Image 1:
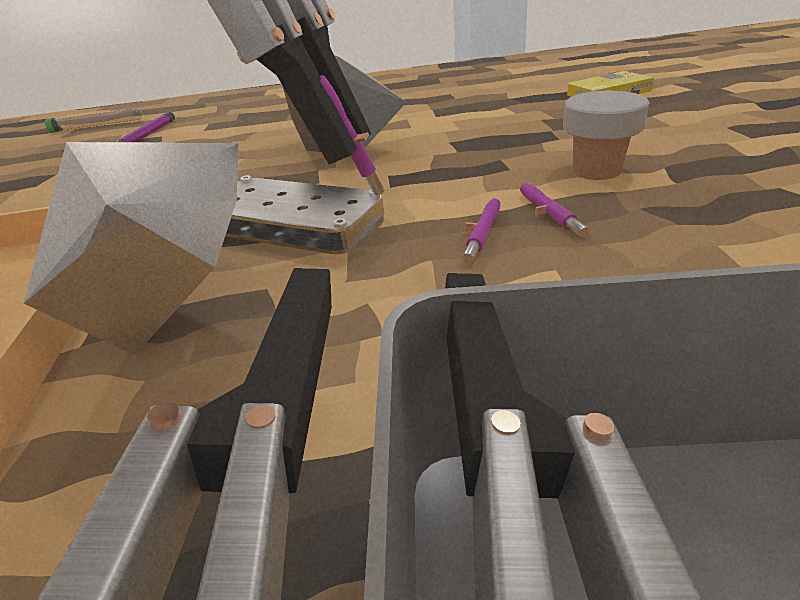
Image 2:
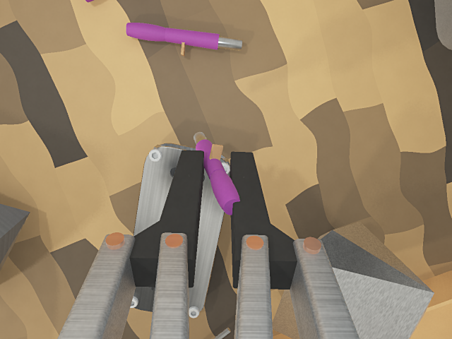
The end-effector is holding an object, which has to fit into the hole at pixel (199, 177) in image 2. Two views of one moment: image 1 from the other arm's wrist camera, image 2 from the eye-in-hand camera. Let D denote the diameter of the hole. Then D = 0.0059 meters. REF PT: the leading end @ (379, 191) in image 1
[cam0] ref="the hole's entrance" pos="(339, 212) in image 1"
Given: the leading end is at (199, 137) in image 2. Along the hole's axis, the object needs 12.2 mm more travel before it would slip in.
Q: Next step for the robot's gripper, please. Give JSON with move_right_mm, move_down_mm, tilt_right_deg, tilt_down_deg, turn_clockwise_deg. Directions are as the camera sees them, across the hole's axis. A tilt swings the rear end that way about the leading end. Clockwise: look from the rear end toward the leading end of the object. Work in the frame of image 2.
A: {"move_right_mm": -1.1, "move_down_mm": 23.2, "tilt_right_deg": -14, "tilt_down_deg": -16, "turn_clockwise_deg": 0}
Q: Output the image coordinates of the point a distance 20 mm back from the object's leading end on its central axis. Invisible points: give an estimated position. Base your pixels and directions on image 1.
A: (360, 158)
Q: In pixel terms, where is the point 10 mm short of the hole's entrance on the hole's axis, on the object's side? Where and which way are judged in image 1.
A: (336, 194)
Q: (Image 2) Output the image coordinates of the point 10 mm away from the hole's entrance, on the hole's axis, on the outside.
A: (198, 182)
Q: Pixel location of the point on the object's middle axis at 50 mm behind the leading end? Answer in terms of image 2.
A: (225, 192)
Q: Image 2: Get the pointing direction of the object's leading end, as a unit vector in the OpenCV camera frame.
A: [-0.25, -0.47, 0.85]
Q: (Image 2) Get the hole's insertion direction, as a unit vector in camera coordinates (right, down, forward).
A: [-0.02, -0.22, 0.97]
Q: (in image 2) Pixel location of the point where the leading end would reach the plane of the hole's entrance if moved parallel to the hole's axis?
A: (200, 134)
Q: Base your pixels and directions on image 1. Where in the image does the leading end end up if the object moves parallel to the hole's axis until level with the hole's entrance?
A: (382, 214)
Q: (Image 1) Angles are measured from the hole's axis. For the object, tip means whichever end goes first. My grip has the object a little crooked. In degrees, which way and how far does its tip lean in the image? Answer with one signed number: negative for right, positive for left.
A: -19.5°
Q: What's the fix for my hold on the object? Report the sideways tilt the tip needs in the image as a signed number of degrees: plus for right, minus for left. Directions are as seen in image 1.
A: -19.5°
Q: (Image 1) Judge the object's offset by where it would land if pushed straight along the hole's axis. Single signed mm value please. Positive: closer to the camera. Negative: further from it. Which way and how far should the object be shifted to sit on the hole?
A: -9.3
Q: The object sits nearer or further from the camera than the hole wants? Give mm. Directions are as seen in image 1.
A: Nearer, 9.3 mm.
